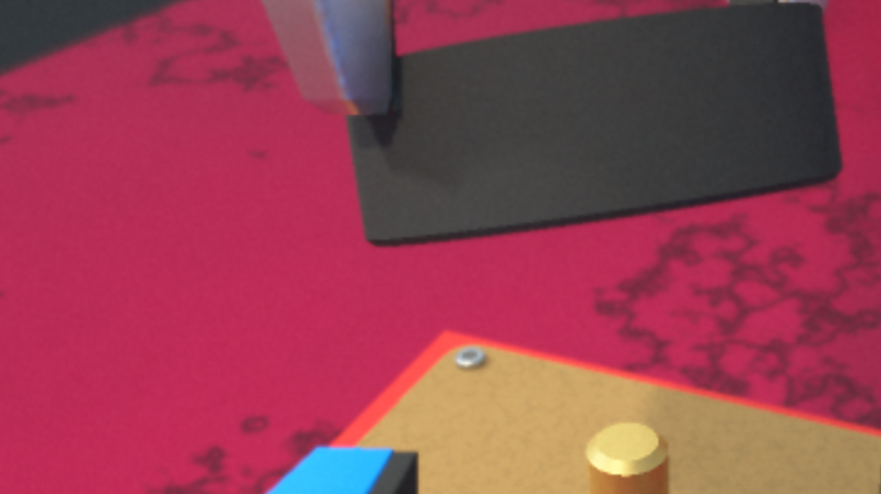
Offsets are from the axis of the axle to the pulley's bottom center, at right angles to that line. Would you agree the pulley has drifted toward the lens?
No
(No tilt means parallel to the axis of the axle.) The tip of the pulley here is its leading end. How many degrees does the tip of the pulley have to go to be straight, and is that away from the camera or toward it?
26°, away from the camera
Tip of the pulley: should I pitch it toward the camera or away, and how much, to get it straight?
Away, 26°
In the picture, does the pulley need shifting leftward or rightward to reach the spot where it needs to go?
It needs shifting rightward.
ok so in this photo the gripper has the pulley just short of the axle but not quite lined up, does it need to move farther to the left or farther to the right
farther to the right
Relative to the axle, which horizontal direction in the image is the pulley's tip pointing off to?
Right
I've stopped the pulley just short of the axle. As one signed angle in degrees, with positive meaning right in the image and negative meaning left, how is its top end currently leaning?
-6°
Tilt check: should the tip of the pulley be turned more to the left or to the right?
left
